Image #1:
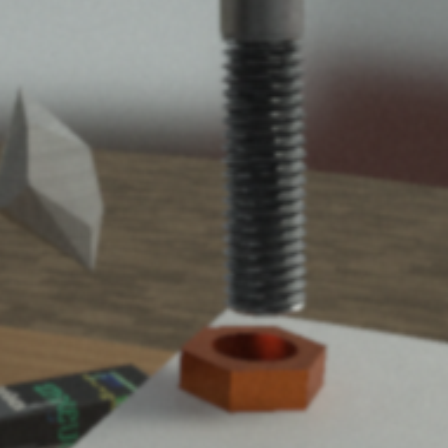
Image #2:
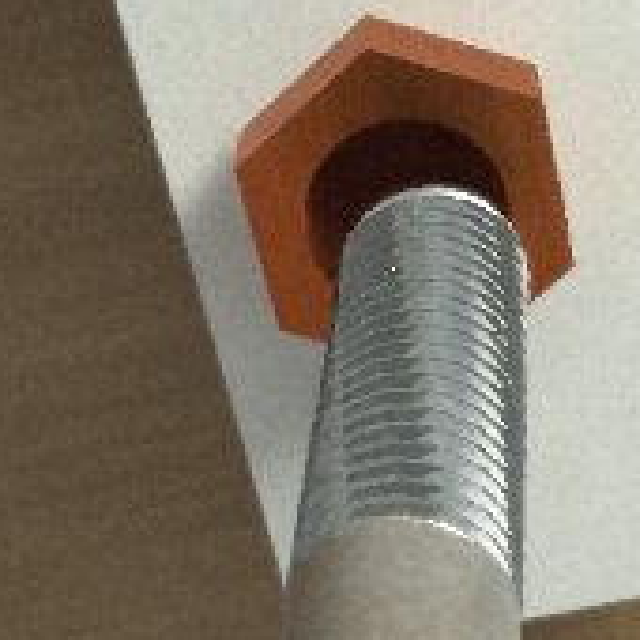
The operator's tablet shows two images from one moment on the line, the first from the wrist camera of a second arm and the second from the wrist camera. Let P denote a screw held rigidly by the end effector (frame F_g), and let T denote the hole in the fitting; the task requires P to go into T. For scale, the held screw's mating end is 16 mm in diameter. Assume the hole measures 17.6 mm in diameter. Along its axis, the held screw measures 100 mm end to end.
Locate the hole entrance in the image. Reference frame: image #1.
(254, 346)

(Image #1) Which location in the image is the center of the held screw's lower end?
(265, 305)

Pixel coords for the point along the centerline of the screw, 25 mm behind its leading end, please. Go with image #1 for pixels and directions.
(264, 180)

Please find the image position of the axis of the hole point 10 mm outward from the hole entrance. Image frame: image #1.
(258, 299)

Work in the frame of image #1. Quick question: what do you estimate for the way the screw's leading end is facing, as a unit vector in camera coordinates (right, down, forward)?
[0.03, 0.90, 0.43]

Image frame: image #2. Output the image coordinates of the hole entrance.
(406, 218)

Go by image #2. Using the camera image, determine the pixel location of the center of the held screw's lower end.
(434, 272)

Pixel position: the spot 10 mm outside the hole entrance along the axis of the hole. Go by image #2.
(408, 265)

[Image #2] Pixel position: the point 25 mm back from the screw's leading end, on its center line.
(420, 416)

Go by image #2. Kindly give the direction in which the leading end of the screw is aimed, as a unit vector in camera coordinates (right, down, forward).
[0.07, -0.57, 0.82]

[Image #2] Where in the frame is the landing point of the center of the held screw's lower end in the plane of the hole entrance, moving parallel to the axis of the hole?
(431, 228)

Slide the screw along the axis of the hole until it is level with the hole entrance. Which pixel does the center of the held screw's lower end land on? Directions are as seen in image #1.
(262, 350)

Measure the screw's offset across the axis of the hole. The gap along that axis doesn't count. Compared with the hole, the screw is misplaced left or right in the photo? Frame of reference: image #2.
Right

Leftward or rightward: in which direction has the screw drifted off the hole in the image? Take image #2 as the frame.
Rightward

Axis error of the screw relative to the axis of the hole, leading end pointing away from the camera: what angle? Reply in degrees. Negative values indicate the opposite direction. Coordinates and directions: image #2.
-2

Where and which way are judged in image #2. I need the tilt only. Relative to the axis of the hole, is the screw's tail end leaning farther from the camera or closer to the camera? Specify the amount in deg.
2° farther

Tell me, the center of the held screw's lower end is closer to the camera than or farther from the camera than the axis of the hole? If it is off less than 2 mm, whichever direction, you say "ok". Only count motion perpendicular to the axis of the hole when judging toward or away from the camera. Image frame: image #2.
ok

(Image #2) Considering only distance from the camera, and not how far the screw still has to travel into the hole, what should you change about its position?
Move it closer to the camera
